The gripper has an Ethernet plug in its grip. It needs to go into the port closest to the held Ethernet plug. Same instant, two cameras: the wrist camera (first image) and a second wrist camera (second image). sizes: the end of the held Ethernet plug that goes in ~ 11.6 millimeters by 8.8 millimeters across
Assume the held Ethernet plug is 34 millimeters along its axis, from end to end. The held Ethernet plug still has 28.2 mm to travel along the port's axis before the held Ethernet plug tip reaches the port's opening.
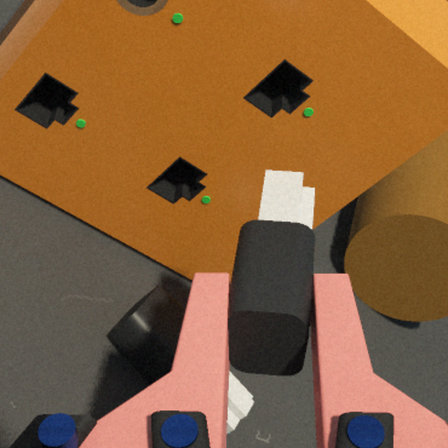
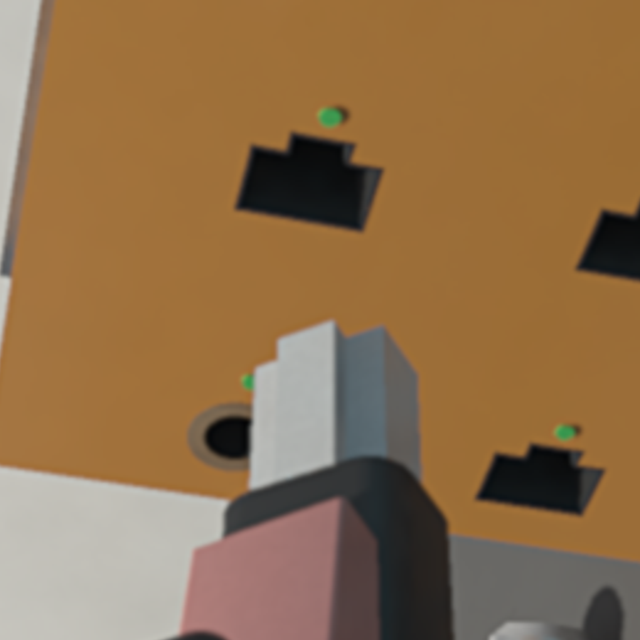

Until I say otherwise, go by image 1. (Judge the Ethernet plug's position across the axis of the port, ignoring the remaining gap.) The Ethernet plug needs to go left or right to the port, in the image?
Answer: Left
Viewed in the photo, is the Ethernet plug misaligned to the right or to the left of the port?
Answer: Right
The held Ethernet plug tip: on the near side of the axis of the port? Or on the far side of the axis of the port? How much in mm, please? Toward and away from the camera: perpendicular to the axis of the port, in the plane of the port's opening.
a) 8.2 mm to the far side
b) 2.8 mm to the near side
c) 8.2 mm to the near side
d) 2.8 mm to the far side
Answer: d
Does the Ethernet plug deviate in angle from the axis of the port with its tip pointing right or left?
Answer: right
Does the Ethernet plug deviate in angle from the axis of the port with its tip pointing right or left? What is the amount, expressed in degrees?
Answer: 4° right
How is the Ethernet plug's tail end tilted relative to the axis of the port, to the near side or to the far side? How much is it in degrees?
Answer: 4° to the near side
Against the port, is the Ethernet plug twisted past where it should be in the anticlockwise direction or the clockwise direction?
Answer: anticlockwise
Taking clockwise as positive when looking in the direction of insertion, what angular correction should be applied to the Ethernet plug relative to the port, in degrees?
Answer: 41°
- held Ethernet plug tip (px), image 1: (283, 195)
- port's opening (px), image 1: (277, 89)
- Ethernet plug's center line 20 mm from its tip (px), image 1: (274, 275)
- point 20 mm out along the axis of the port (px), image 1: (276, 154)
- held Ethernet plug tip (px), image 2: (336, 368)
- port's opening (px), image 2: (308, 189)
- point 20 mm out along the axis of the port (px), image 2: (312, 326)
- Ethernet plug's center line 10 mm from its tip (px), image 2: (336, 464)
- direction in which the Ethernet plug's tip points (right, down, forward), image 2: [0.01, -0.74, 0.68]
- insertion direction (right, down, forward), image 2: [-0.02, -0.66, 0.75]
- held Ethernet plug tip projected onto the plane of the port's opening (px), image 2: (327, 167)
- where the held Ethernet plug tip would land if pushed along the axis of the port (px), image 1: (284, 100)
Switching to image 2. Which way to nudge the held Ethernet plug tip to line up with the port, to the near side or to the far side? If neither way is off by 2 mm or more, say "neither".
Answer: far side
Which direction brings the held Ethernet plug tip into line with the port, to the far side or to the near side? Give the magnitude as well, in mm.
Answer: 2.4 mm to the far side
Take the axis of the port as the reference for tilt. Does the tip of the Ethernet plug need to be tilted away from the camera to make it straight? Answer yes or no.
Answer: yes
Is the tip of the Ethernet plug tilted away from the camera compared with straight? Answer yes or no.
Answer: no
